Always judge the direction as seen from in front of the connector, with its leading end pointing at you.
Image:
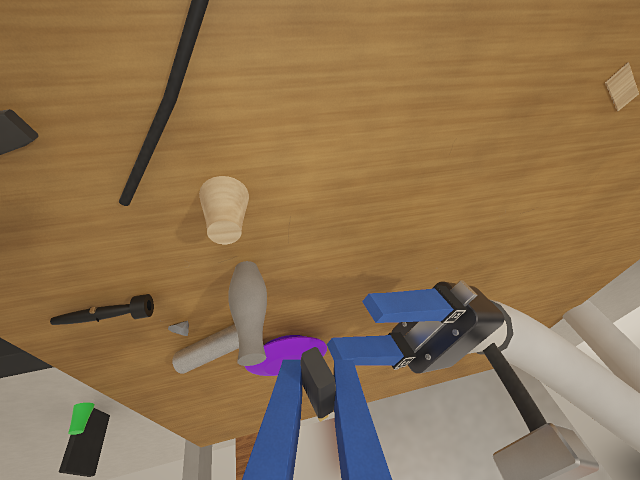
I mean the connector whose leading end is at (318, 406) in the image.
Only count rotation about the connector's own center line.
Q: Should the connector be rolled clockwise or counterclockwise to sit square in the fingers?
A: counterclockwise
